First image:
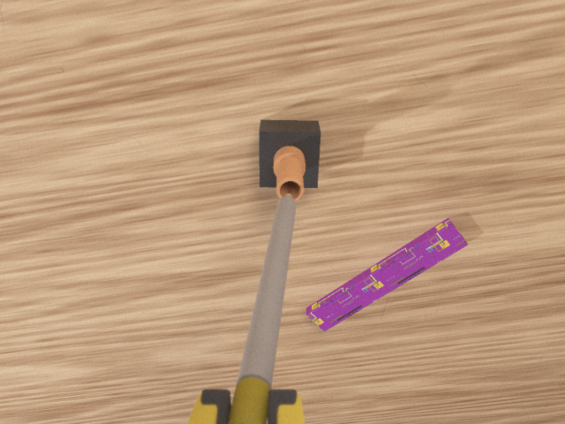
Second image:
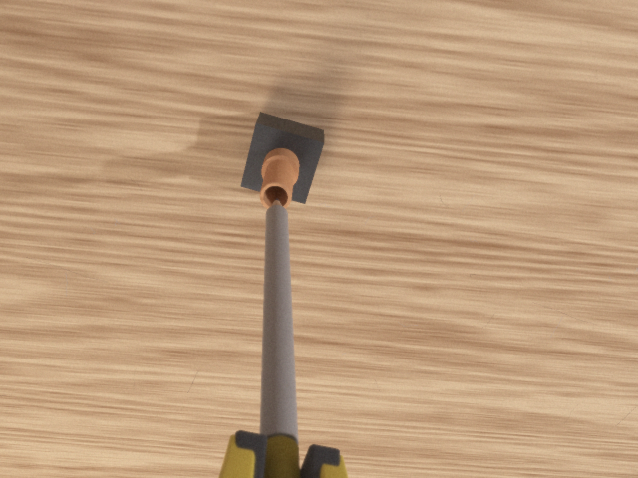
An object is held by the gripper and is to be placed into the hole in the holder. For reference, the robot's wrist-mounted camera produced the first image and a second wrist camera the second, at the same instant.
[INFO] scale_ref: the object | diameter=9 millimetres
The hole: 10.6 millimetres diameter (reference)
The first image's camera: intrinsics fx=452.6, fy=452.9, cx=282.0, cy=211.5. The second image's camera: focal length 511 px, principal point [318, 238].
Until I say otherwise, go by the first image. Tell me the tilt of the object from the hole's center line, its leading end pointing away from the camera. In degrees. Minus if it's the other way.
2
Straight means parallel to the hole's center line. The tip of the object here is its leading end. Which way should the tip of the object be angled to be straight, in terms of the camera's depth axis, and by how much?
Toward the camera, 2°
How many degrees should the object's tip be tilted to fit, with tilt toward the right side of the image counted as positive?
-5°
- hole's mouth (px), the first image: [290, 190]
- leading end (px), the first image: [289, 193]
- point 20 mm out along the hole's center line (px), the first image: [290, 209]
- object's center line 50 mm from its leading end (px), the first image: [279, 244]
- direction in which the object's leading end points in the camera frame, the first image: [0.09, -0.44, 0.89]
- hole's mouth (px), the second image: [275, 197]
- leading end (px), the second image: [276, 199]
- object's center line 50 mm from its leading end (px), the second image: [277, 266]
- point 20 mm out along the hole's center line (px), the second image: [271, 217]
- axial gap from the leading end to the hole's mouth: 2 mm
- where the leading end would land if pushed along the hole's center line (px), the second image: [277, 197]
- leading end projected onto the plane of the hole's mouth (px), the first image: [289, 191]
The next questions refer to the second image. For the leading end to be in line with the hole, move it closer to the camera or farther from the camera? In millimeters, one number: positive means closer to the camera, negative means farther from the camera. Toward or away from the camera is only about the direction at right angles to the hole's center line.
0
